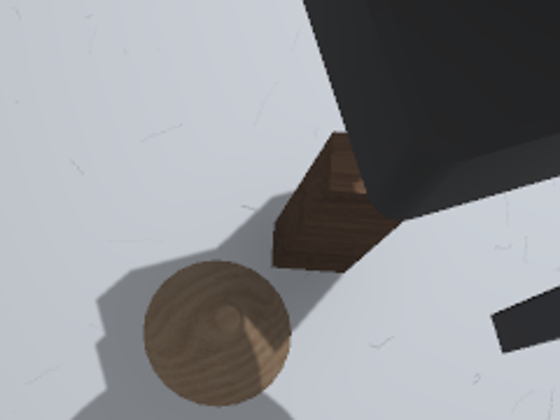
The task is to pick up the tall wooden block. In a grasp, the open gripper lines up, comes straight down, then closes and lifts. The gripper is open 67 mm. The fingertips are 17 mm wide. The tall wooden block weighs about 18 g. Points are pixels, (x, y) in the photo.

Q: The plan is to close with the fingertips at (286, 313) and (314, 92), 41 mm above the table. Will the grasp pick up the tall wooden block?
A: Yes.
